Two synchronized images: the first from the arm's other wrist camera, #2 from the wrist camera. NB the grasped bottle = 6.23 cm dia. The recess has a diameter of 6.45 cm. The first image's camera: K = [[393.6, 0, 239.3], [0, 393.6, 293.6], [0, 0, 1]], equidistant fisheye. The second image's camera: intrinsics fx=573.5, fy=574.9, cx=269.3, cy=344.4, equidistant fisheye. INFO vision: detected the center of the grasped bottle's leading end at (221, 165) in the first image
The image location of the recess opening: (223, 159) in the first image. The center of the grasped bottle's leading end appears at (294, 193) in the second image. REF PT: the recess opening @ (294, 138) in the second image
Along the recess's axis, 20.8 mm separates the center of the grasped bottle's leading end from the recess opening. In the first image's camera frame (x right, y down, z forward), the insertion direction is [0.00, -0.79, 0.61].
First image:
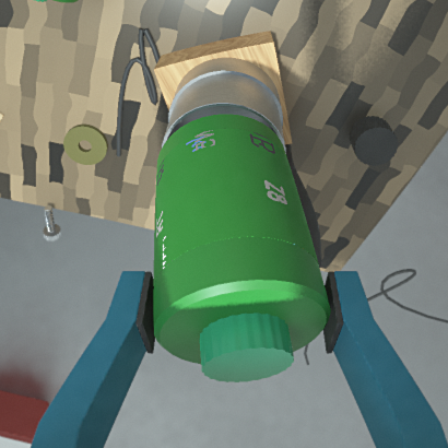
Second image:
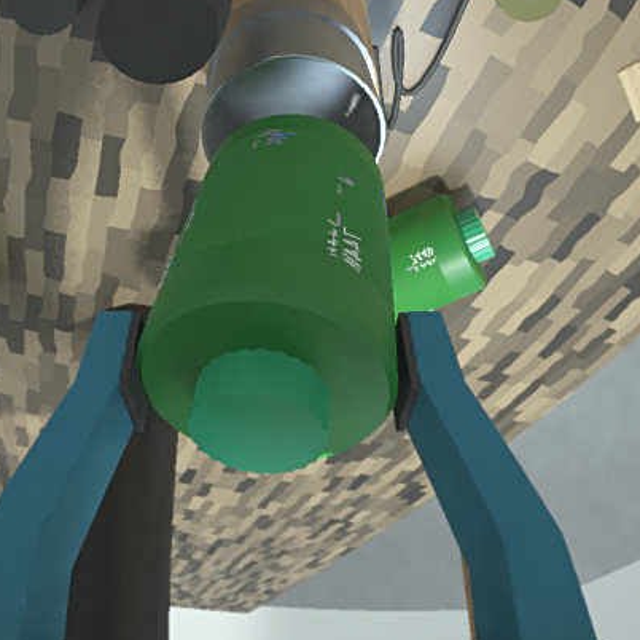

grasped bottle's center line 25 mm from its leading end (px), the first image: (226, 201)
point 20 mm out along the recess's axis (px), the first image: (222, 180)
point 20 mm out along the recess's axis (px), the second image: (295, 169)
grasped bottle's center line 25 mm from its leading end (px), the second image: (288, 234)
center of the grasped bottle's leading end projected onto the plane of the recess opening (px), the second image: (292, 160)
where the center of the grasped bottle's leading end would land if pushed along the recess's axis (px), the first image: (223, 144)
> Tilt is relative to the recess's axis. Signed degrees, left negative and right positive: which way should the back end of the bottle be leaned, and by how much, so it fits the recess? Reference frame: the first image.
-7°
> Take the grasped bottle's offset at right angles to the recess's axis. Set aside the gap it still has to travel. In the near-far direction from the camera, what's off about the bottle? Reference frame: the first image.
It's too near the camera.
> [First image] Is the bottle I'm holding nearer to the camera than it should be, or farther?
It's nearer than it should be.
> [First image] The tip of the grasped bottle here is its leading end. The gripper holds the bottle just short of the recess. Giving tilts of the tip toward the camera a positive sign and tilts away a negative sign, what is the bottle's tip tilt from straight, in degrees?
+6°
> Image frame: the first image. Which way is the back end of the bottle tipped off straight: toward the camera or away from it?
The back end is tipped away from the camera.
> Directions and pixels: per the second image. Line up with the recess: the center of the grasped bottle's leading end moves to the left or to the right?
right
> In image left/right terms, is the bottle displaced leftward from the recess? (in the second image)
Yes
